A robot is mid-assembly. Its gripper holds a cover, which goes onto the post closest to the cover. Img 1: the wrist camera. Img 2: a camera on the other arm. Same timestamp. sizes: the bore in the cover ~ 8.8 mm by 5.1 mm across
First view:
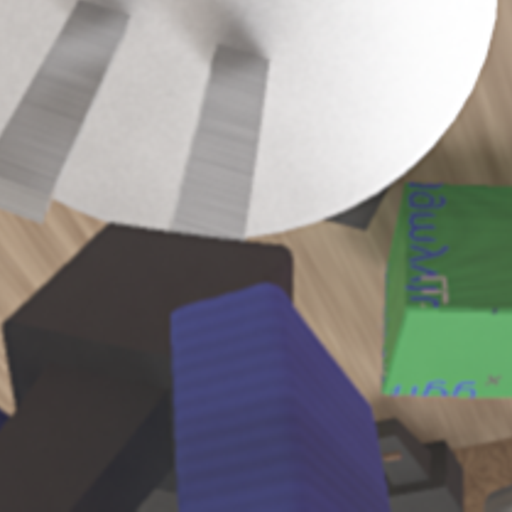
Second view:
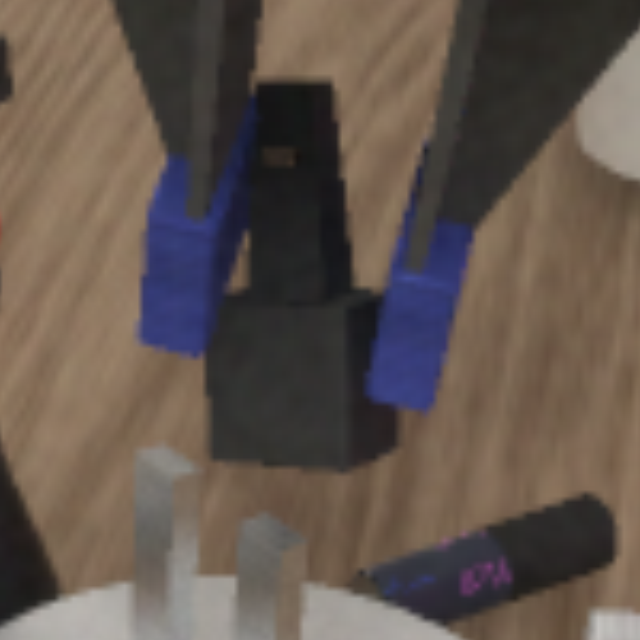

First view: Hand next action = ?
Swing the cover's rear end 15 degrees right and 9 degrees to the far side, pivoting on its leading end. Turn it 23 degrees clockwise, as seen from its rear end. Shift the cover 0.8 mm left and 4.1 mm to the far side. Then slide it straight on.

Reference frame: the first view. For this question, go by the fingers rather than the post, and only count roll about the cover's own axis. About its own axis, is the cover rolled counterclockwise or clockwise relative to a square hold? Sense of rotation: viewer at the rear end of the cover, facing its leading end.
Clockwise

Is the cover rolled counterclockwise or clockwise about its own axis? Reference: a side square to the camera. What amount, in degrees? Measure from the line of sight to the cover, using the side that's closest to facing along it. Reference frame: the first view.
31 degrees counterclockwise
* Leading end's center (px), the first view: (199, 299)
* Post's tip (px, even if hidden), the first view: (199, 259)
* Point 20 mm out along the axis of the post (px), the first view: (168, 395)
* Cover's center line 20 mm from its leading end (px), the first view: (110, 418)
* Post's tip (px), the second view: (274, 531)
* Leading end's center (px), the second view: (304, 454)
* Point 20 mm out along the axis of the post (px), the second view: (284, 389)
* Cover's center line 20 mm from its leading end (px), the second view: (300, 293)
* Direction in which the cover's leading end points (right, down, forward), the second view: [0.01, 0.92, 0.39]
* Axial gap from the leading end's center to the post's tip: 10.0 mm
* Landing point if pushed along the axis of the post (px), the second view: (299, 523)
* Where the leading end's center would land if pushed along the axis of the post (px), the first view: (212, 235)

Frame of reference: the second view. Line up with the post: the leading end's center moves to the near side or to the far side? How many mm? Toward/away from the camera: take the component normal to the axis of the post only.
2.6 mm to the near side

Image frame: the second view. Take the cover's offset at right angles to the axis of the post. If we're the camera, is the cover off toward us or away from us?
away from us
